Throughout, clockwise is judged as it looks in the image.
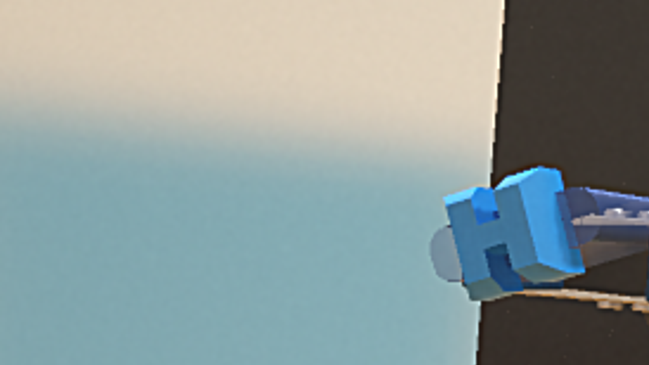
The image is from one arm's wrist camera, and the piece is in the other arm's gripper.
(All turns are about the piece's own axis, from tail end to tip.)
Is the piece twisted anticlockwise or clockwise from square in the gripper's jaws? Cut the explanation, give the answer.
anticlockwise
